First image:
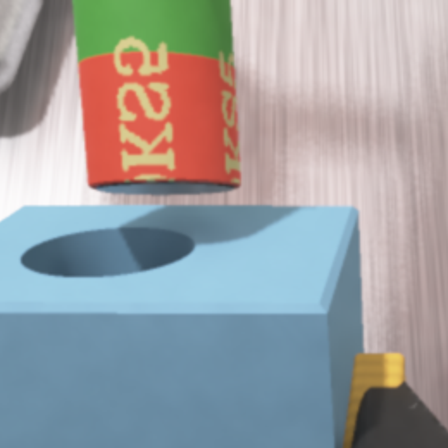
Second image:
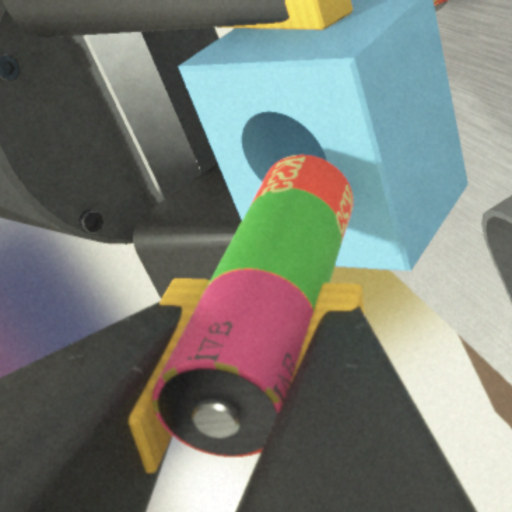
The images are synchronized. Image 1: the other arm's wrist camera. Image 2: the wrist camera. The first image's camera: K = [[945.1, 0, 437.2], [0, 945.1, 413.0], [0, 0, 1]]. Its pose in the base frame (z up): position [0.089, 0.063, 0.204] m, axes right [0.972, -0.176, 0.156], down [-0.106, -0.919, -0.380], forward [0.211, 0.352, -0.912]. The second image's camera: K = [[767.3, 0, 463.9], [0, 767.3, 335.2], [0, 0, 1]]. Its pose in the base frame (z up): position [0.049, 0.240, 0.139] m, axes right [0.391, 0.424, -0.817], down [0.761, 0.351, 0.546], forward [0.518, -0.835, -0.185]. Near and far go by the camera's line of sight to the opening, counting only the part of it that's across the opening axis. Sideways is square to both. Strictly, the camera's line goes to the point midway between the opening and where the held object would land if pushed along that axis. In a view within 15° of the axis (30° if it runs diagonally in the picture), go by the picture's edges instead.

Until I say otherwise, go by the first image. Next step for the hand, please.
Swing the grasped battery's rear end 4° left and 18° closer to the camera, pivoting on its tip. Move the grasped battery 6 mm left and 4 mm closer to the camera. Then slide it straight in.
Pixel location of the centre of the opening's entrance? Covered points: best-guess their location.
(109,250)
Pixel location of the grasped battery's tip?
(166,189)
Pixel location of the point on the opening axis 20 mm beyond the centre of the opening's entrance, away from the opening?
(72,20)
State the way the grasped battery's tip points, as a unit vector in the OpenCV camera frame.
[0.03, 0.99, 0.15]
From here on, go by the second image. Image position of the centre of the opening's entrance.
(284,156)
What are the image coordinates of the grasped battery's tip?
(308,195)
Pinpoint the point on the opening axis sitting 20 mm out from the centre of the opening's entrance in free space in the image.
(215,223)
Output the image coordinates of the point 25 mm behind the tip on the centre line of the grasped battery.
(272,284)
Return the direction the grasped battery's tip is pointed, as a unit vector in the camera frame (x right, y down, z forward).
[0.04, -0.61, 0.79]
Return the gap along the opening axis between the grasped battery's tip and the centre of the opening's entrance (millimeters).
4
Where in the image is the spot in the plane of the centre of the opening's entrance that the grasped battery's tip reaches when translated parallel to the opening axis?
(321,181)
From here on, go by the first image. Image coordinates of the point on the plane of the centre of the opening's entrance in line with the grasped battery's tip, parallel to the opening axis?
(172,233)
